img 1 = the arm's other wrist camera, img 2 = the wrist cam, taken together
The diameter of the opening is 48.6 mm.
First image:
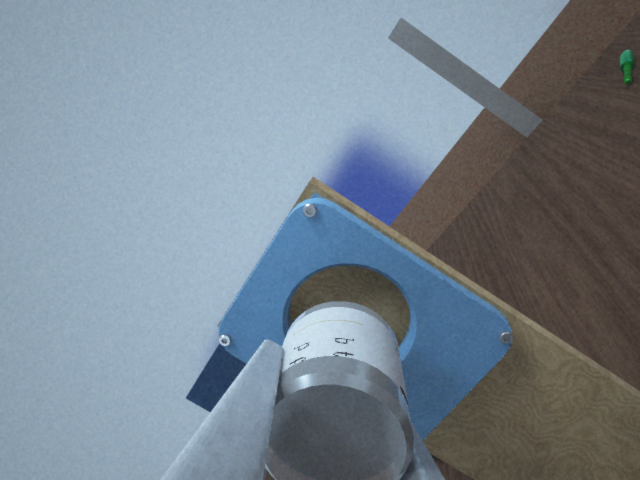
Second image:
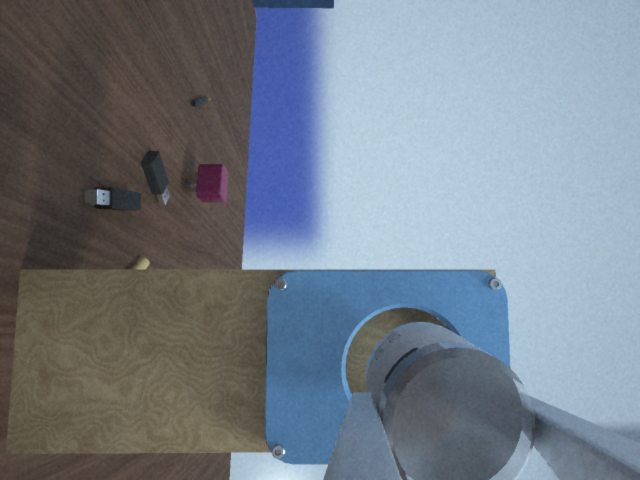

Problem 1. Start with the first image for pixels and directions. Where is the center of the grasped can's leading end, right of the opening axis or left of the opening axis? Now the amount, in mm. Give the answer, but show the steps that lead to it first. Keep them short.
Leading end at (340, 351), opening at (348, 325)
Gap along the axis ≈ 16.6 mm
Pushed straight in, it lands at (343, 326)
Its miss has a component of 5.3 px left
Scale that way ≈ 2.58 px/mm
Offset = 5.3 / 2.58 = 2.1 mm
=> 2.1 mm left
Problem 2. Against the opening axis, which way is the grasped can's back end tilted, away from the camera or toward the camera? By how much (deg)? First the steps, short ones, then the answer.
If it were straight, the grasped can would be seen about 34° from end-on
It's seen about 32° from end-on
Its back end leans 34 - 32 = 2° toward the camera, so its leading end points away from the camera
=> 2° toward
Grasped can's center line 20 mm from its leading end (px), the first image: (337, 387)
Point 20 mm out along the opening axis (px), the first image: (346, 356)
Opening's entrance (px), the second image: (406, 369)
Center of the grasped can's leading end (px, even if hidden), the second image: (419, 376)
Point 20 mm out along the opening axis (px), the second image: (417, 383)
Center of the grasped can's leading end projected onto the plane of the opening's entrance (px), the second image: (409, 365)
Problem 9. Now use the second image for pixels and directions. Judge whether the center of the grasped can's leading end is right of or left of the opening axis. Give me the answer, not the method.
Right
